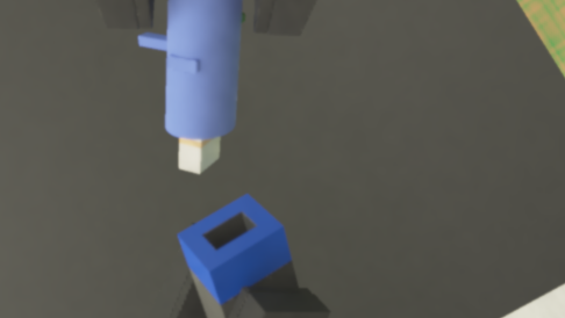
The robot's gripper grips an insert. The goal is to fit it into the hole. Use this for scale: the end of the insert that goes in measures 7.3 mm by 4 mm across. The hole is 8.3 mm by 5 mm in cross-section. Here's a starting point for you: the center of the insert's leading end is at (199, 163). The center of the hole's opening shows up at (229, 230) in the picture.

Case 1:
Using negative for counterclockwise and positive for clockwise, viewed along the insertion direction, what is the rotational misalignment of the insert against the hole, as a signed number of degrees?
-35°

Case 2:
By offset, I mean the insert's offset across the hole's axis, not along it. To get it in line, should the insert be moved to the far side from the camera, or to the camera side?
To the camera side, 3.8 mm.

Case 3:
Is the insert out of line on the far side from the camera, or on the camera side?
On the far side from the camera, 3.8 mm.

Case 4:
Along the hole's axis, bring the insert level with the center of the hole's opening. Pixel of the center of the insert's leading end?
(217, 219)

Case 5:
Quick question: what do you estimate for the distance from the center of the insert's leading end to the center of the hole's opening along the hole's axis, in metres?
0.0131

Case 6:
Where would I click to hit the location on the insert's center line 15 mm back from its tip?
(202, 80)

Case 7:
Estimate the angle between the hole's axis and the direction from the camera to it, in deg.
48

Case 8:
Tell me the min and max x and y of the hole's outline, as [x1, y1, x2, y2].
[202, 211, 256, 249]

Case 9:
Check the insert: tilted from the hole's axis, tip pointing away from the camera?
no

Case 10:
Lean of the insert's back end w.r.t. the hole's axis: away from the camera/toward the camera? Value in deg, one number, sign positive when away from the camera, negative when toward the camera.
9

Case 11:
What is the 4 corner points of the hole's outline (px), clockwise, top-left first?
(202, 234), (241, 211), (256, 225), (216, 249)

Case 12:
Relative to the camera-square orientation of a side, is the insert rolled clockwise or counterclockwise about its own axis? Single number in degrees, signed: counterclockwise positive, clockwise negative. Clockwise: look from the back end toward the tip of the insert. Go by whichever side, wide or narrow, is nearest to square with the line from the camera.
-27

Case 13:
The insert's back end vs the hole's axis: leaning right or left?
right

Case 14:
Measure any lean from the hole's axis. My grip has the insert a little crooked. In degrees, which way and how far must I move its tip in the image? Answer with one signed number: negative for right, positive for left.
-18°
